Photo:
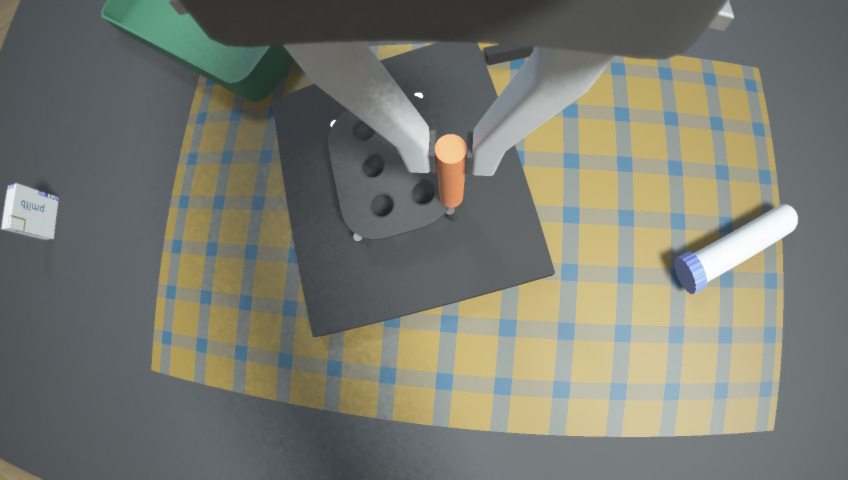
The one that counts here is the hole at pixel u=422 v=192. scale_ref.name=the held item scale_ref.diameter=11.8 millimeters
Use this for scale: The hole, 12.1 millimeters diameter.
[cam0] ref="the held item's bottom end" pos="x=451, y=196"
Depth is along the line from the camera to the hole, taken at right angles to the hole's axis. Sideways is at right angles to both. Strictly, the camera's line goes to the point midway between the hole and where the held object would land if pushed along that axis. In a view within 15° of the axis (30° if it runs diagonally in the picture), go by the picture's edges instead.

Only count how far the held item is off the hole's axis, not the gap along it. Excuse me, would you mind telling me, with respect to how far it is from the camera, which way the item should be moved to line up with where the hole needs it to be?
Farther from the camera
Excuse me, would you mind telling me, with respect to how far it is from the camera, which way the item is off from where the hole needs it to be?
Too near the camera
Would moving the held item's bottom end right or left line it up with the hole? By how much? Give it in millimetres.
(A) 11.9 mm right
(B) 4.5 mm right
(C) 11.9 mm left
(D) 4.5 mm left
C
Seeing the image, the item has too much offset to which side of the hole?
The right
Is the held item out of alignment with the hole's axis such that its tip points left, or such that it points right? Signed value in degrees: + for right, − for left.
-6
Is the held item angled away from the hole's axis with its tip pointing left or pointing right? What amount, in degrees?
Left, 6 degrees
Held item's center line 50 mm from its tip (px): x=450, y=161
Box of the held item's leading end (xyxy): [439, 185, 463, 207]
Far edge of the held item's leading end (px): x=445, y=186
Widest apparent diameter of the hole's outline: 24 px
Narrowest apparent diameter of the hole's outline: 22 px
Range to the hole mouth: 23.6 cm
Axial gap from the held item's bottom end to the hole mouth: 0.8 mm
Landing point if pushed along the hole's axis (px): x=451, y=196
